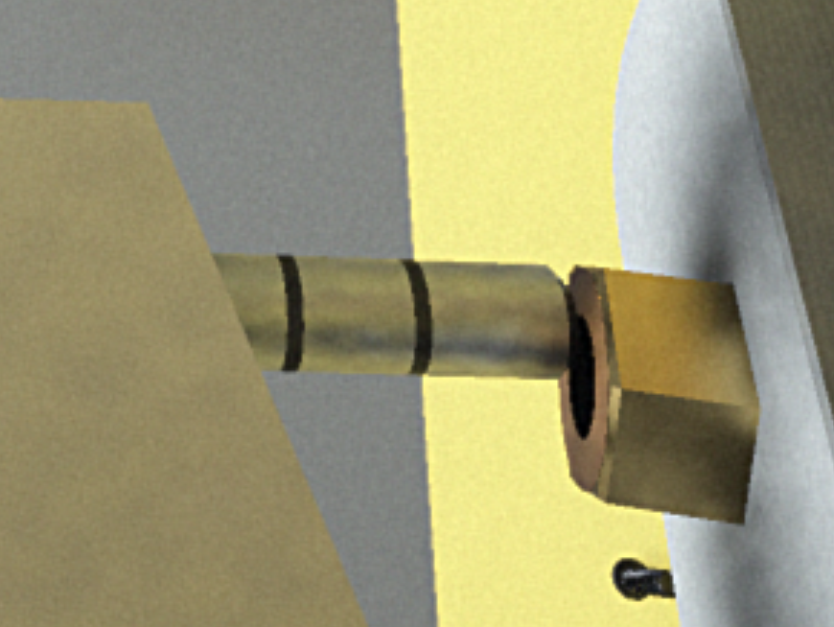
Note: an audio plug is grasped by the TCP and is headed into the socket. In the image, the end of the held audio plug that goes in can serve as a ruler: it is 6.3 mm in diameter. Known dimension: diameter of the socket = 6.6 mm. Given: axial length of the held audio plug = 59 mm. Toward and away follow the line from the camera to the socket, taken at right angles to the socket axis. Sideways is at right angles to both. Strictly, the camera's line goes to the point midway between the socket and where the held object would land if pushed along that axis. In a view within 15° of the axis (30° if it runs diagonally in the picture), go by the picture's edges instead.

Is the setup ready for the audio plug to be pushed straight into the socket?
Not yet. Tilt the audio plug's tail end 5.7° up in the image and 7.6° away from the camera, pivoting on its tip. Move the audio plug 2.8 mm down in the image and 2.0 mm towards the camera. Then push it straight in.

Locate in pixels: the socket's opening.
x=582, y=376

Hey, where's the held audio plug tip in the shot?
x=564, y=321

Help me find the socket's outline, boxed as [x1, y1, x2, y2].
[569, 315, 596, 439]

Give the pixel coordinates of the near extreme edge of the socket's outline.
x=596, y=379

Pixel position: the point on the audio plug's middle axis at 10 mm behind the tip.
x=400, y=316

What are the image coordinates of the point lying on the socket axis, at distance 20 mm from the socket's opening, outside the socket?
x=237, y=326

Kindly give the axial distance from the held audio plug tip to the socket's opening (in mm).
0.5

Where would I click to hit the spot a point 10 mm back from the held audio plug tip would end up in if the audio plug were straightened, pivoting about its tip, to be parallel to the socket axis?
x=395, y=298

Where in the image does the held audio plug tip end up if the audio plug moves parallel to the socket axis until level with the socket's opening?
x=573, y=323

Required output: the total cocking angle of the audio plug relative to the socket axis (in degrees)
9.5
